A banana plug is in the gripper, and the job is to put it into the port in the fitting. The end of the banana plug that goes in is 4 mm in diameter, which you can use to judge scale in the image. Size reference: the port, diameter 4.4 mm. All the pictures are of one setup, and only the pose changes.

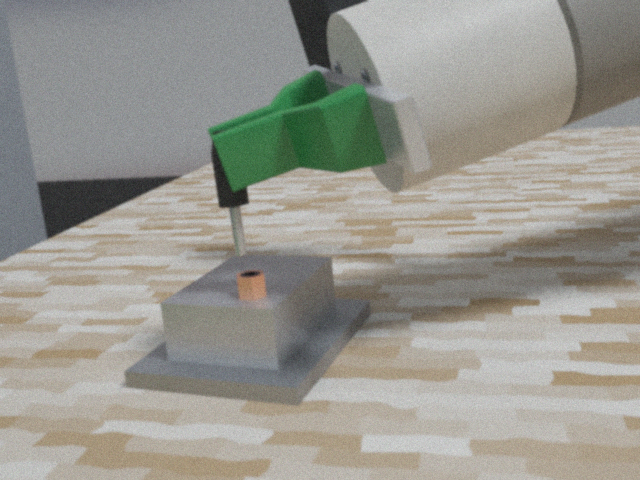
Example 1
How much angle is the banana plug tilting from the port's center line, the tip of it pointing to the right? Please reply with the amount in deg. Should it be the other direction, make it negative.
1.9
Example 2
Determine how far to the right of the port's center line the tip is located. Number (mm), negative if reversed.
-2.2
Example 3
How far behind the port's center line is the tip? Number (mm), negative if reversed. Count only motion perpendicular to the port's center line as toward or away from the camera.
1.7
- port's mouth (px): [250, 274]
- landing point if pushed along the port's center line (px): [243, 273]

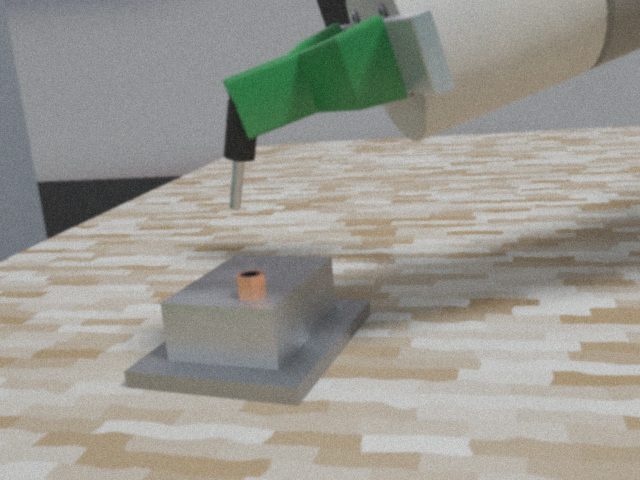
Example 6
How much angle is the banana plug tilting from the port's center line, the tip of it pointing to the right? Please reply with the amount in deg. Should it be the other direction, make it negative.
-10.7
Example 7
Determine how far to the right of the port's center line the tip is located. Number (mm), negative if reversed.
-2.7
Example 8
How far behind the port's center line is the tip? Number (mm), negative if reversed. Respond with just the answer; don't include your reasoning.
2.4
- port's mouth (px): [250, 274]
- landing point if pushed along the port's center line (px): [242, 273]

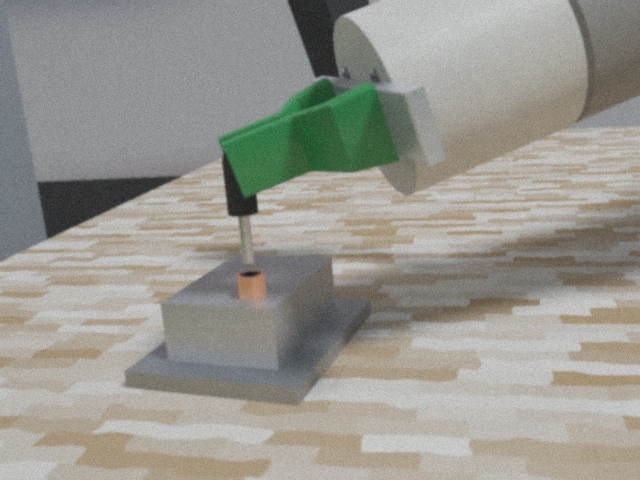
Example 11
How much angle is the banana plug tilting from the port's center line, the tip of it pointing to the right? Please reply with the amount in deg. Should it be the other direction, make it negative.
0.0
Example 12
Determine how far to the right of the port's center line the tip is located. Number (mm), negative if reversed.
0.0
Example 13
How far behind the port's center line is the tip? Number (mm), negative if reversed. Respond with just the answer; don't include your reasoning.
0.0
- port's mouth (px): [250, 274]
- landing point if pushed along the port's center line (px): [250, 274]

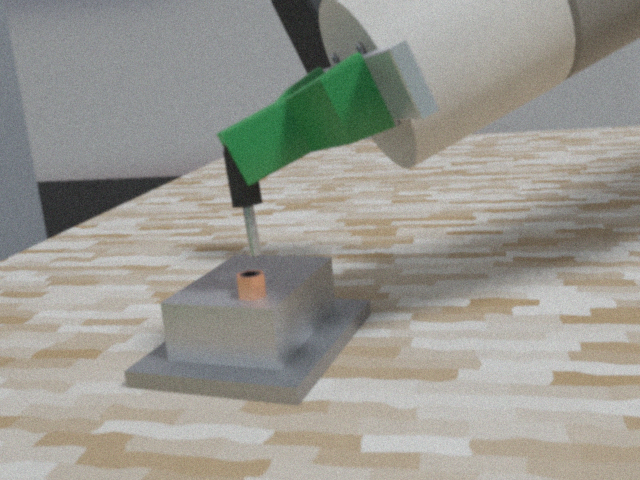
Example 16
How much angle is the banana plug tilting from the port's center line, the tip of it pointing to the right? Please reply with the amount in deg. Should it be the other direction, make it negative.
3.3
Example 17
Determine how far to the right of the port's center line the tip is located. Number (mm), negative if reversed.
2.8
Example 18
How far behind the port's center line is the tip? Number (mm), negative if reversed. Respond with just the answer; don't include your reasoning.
0.3
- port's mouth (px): [250, 274]
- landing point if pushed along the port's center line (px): [258, 273]

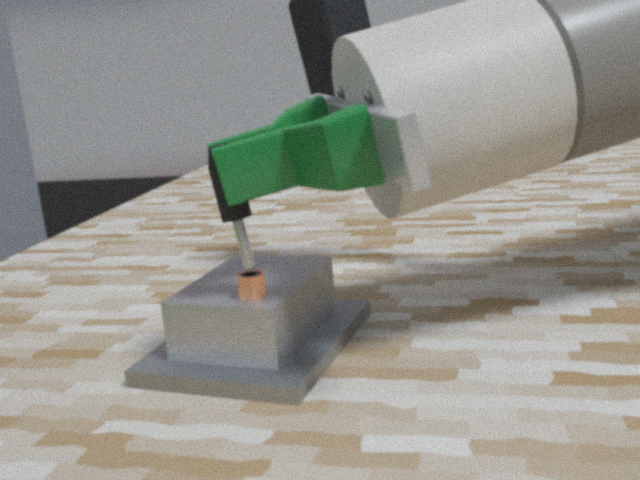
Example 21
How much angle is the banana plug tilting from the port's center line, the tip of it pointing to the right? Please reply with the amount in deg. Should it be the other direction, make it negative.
8.1
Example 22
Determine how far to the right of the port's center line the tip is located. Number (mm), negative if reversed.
0.3
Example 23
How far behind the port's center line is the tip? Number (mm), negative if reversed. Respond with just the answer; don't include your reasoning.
-1.5
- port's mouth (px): [250, 274]
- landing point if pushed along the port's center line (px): [251, 275]

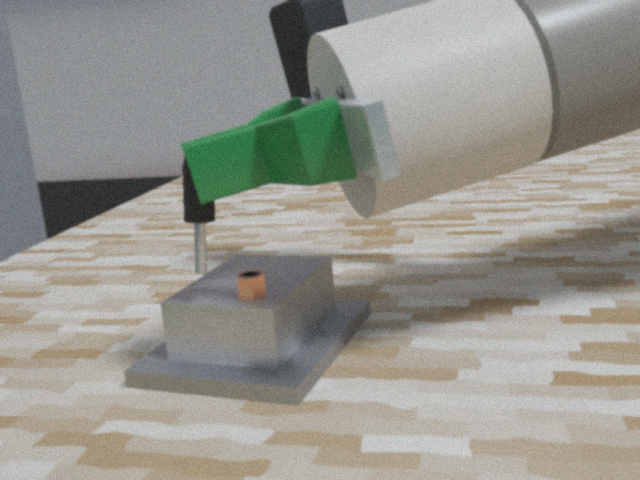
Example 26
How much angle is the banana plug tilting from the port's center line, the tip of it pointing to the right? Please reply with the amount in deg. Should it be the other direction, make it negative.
-5.5
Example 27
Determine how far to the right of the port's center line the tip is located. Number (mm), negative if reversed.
-16.5
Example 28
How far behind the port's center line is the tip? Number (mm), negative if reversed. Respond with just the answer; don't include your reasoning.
-2.3
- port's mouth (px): [250, 274]
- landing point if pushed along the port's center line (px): [202, 282]

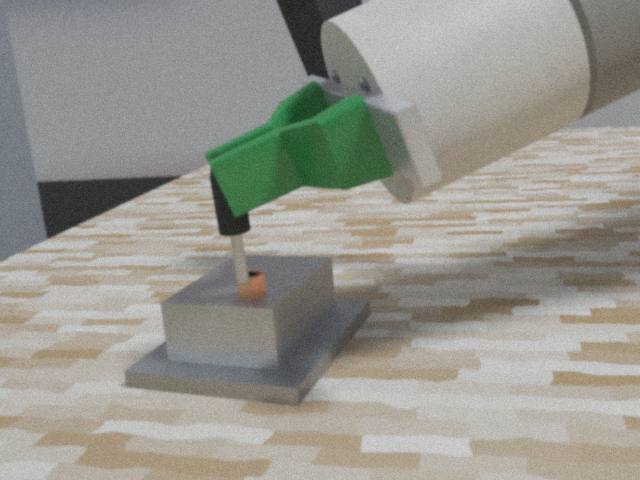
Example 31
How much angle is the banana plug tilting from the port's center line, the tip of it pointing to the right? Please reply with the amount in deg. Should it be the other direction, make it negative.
2.9
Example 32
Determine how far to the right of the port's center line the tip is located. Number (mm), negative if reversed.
-2.4
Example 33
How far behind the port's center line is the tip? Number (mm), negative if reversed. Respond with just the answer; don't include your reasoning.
-9.1
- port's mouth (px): [250, 274]
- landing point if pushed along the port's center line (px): [243, 283]

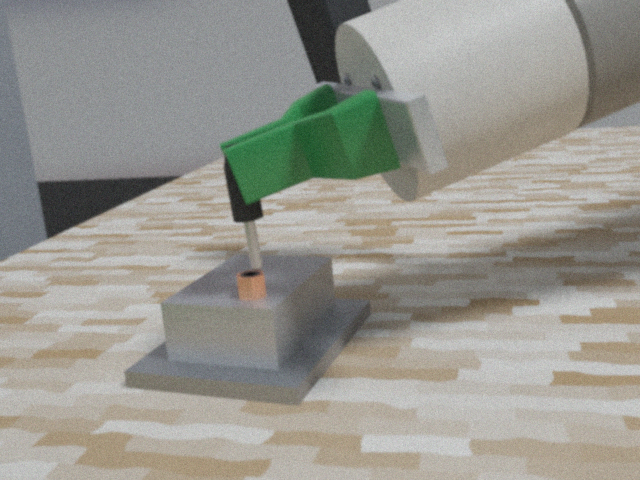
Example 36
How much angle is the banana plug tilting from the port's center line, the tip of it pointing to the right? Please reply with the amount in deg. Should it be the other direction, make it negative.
3.9
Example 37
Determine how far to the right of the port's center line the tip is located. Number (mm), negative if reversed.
2.8
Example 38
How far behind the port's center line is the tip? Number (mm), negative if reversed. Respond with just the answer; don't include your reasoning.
0.5
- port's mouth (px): [250, 274]
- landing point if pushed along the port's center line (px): [258, 272]
